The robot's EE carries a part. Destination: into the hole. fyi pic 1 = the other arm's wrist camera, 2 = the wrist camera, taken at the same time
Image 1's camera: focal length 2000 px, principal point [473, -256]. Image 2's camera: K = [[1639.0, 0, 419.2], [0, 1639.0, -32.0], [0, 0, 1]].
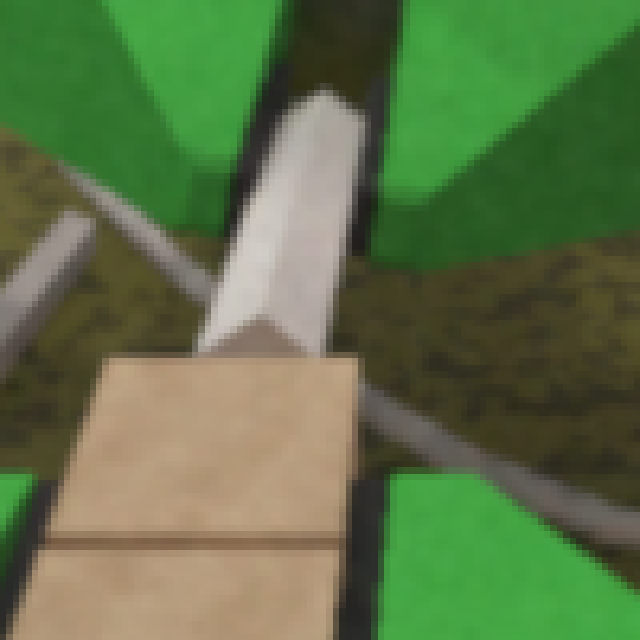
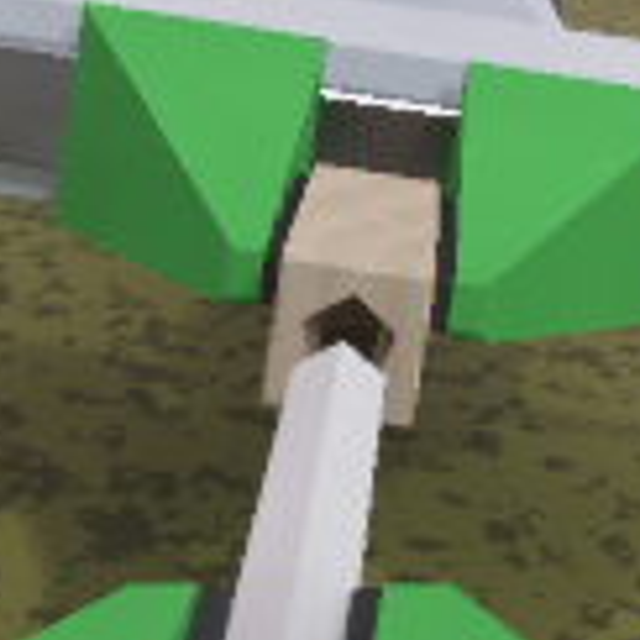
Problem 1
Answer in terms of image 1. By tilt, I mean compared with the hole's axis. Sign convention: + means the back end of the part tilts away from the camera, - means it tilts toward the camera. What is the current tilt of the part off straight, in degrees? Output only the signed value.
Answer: +7

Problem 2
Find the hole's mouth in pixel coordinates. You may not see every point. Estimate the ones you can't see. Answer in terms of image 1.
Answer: [236, 473]

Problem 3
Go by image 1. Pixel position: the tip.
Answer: [257, 377]

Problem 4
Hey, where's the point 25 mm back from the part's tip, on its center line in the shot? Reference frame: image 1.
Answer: [294, 240]

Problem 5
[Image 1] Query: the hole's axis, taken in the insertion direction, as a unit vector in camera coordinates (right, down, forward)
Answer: [0.01, 0.19, -0.98]

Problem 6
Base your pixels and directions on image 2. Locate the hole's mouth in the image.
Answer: [347, 342]

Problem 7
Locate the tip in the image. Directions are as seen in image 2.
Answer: [338, 385]

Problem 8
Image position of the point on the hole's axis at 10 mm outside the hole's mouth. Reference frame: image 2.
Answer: [339, 384]

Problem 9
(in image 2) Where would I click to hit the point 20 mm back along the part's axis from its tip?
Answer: [311, 525]

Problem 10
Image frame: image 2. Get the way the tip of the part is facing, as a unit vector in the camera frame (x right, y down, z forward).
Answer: [0.04, -0.21, 0.98]

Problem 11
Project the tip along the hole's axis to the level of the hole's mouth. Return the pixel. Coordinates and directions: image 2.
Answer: [346, 343]

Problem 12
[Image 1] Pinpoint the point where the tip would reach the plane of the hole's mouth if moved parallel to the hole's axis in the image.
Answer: [238, 474]
